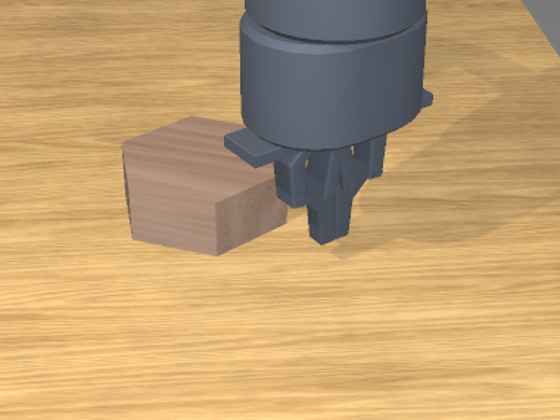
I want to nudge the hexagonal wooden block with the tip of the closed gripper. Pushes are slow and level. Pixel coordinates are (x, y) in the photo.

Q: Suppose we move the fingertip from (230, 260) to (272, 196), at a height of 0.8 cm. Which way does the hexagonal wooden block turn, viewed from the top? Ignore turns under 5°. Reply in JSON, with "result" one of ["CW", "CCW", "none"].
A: {"result": "CCW"}
